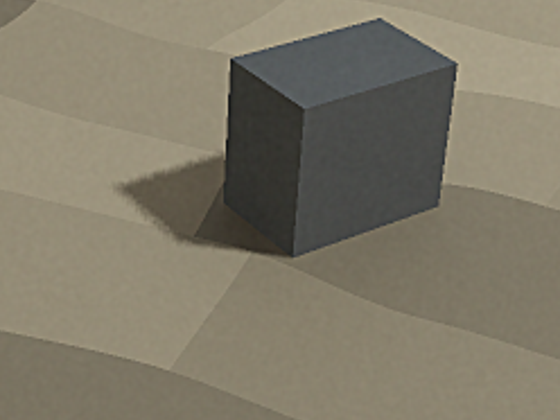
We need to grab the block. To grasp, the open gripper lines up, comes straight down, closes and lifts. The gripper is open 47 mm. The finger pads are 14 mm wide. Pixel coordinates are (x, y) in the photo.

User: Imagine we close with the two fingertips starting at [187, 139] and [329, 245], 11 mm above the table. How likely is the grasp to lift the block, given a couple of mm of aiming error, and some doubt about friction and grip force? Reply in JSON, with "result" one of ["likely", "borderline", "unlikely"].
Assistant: {"result": "likely"}
